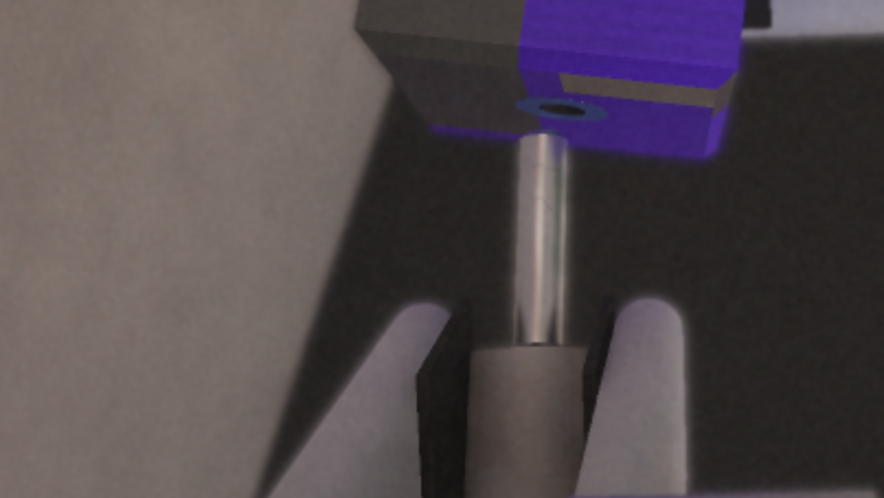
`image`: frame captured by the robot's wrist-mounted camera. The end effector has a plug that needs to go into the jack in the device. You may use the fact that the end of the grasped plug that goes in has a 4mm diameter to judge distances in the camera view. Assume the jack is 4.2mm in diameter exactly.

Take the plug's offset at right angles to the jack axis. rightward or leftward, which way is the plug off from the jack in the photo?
leftward
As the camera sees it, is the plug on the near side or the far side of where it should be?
the near side
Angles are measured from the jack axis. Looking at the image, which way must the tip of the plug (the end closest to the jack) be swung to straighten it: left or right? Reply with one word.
right
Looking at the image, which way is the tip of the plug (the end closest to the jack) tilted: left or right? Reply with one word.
left
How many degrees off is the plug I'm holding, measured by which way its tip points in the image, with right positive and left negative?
-6°
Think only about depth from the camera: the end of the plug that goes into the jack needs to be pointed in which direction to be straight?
Toward the camera
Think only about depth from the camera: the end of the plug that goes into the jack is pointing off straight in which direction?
Away from the camera
